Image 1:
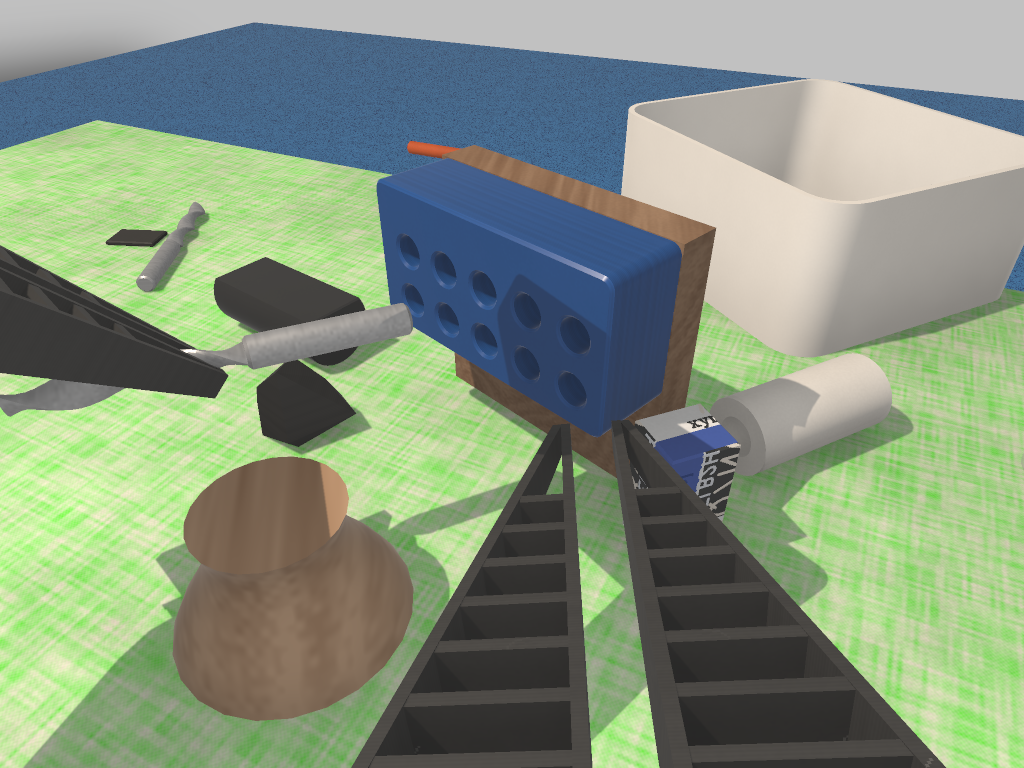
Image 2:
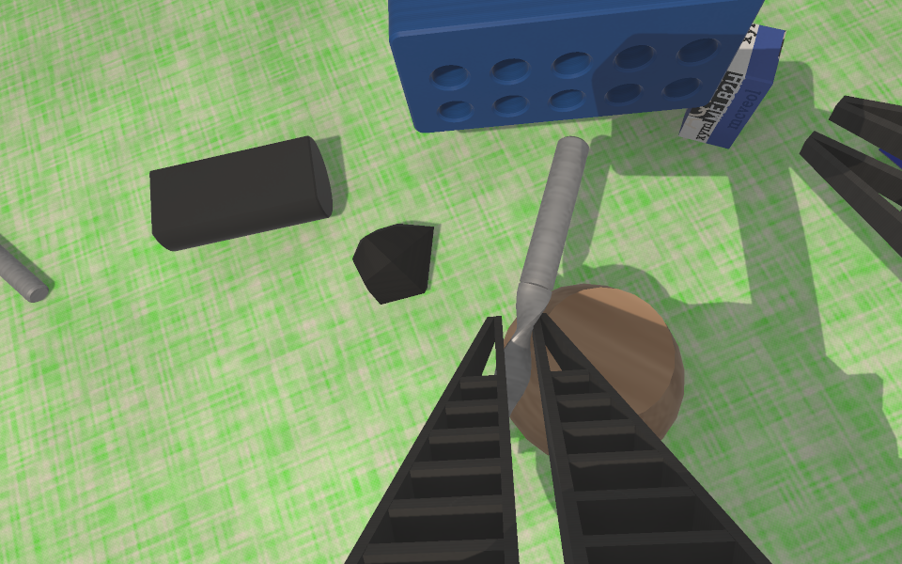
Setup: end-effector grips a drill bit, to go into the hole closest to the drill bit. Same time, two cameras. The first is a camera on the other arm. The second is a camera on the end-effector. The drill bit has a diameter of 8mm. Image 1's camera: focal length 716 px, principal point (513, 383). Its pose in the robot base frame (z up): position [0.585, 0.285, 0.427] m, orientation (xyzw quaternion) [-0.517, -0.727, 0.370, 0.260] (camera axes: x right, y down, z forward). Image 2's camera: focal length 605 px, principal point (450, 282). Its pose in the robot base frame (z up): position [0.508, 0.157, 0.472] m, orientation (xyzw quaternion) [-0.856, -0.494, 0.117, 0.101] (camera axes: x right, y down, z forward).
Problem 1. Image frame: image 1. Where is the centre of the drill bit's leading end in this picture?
(408, 318)
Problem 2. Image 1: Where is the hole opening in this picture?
(482, 290)
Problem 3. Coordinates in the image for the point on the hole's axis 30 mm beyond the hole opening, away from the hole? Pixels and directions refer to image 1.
(389, 332)
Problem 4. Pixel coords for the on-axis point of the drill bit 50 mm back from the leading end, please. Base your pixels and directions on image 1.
(194, 364)
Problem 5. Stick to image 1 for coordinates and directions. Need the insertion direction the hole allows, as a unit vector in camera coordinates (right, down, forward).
[0.72, -0.41, 0.56]
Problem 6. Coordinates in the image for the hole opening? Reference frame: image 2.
(572, 65)
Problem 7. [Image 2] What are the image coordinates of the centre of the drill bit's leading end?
(574, 143)
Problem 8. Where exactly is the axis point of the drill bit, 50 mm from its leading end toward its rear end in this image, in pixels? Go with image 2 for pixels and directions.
(523, 332)
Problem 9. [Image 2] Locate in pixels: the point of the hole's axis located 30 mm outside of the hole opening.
(585, 169)
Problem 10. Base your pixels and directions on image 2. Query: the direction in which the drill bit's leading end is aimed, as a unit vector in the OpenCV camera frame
[0.28, -0.92, 0.27]
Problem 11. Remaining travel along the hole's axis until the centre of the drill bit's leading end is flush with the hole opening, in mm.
22.7 mm
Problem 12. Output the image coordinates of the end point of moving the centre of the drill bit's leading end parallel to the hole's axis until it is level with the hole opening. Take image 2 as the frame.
(564, 66)
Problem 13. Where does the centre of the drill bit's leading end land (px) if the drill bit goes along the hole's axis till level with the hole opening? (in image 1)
(477, 286)
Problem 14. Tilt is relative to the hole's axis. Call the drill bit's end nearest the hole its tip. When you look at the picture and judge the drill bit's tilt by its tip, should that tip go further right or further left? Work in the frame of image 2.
The tip should go further left.
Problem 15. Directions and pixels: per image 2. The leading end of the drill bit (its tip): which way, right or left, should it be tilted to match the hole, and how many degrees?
Left, 19°
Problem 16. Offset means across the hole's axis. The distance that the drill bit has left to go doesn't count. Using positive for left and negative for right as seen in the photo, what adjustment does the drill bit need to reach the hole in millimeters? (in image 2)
-1.9 mm
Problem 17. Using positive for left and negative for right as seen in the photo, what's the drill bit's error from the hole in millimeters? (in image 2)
+1.9 mm
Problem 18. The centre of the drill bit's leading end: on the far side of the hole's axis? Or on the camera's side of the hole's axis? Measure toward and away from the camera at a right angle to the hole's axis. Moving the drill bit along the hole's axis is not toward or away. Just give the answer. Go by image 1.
Far side
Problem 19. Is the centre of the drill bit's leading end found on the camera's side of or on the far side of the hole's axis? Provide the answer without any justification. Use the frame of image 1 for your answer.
Far side
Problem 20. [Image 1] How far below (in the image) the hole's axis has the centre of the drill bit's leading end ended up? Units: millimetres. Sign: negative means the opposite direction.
-1.3
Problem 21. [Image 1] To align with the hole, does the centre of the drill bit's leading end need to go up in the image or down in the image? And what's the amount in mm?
Down, 1.3 mm
